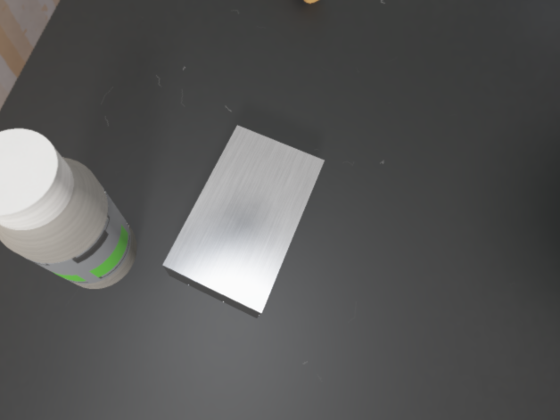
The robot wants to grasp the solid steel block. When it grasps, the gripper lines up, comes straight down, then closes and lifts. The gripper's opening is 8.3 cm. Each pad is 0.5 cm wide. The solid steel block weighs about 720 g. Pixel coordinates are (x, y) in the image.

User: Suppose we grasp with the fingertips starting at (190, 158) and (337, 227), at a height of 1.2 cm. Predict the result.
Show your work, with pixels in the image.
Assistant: Way in: clear.
The fingers overlap it by 1.3 cm from their tips.
Width at the pads: 4.7 cm
Once gripped, the pads press on it head-on.
Weight: about 720 g
Center of mass: (246, 218), 1.6 cm horizontally from the middle of where it's gripped
The pads can hold that.
Answer: It's held firmly, and lifts cleanly.
